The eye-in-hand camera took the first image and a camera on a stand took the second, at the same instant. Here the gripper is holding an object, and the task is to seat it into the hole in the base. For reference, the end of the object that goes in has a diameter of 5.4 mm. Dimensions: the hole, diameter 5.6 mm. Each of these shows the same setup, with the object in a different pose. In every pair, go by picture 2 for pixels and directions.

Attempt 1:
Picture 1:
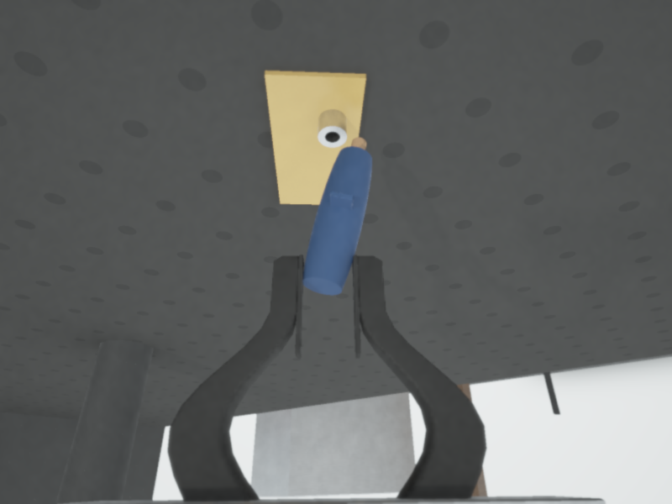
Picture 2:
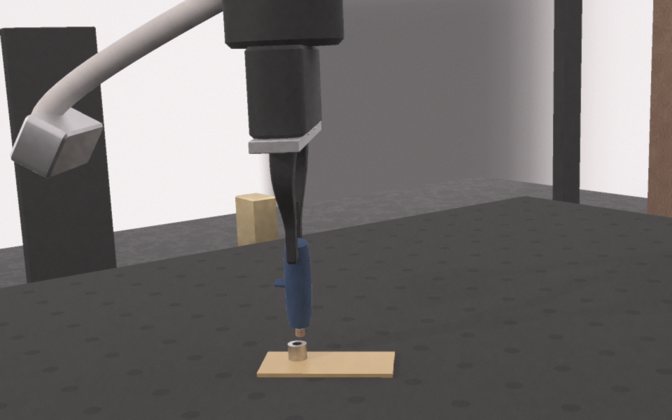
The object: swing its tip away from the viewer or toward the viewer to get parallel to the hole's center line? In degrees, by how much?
toward, 13°
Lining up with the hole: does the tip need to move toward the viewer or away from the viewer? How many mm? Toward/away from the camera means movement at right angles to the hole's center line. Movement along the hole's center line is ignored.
toward, 10 mm
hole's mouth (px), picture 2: [297, 343]
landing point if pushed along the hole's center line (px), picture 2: [300, 337]

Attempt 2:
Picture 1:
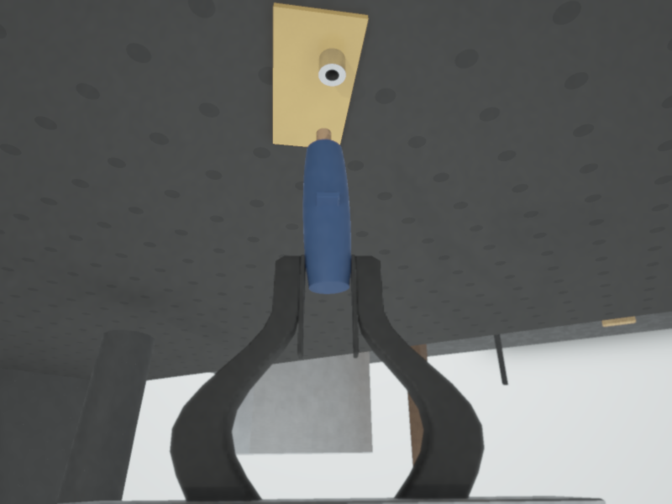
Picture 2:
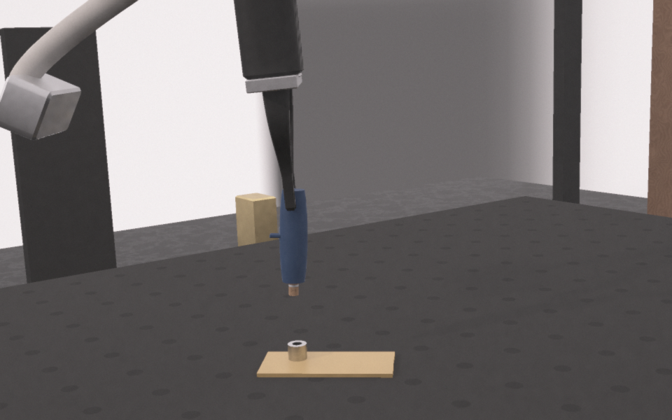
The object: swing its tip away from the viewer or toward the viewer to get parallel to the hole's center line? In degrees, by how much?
away, 2°
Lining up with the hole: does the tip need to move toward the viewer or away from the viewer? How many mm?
away, 3 mm
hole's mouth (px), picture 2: [297, 343]
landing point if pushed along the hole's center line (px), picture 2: [296, 345]

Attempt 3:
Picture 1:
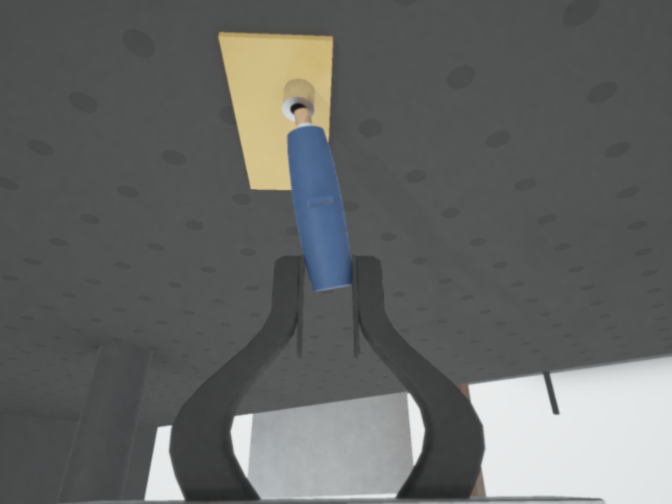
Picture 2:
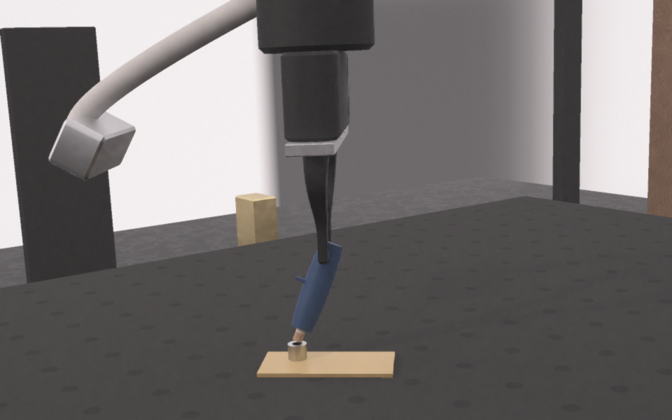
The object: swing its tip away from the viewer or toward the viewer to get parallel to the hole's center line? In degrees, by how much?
away, 8°
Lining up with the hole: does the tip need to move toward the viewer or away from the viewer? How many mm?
toward, 1 mm
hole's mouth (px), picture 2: [297, 343]
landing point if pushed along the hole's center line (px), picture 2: [297, 342]

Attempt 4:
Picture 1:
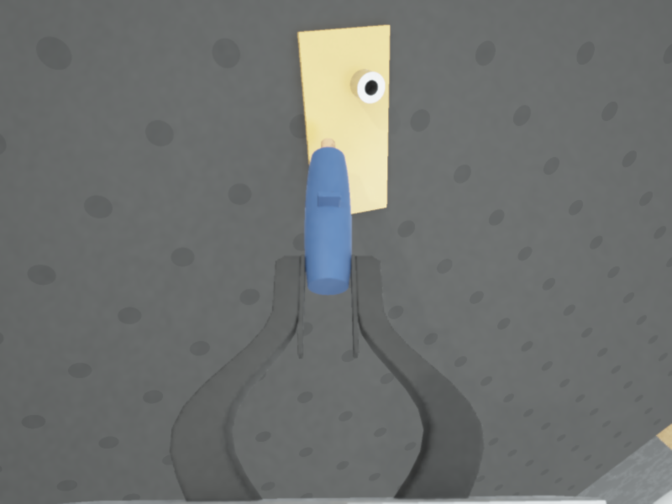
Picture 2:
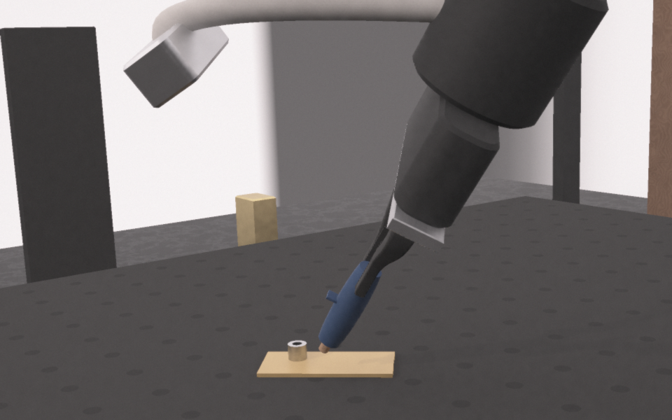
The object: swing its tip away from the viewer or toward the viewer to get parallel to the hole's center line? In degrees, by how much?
toward, 22°
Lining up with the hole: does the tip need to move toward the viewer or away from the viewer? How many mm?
away, 20 mm
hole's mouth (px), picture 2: [297, 343]
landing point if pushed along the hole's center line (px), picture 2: [323, 355]

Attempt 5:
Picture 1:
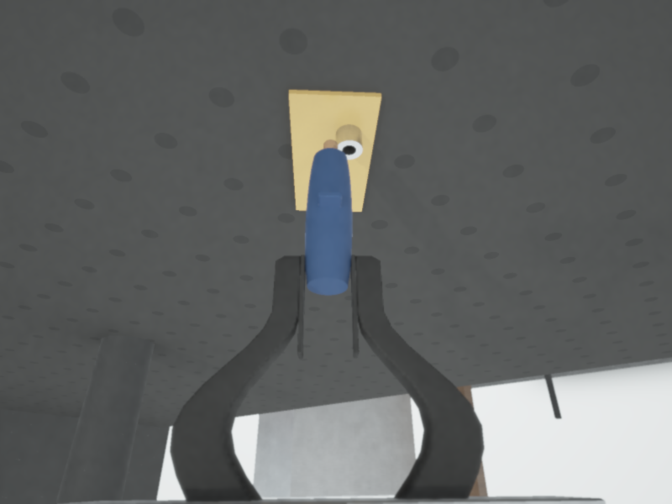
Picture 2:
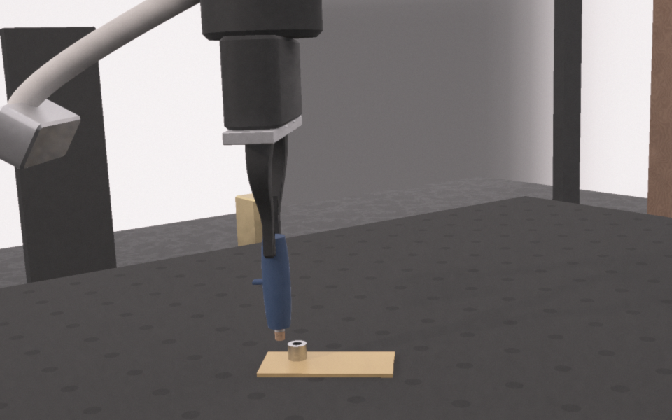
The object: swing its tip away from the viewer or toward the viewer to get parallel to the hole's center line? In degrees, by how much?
toward, 1°
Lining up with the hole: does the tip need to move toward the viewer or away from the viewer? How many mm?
away, 6 mm
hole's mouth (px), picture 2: [297, 343]
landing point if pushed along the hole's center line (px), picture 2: [280, 348]
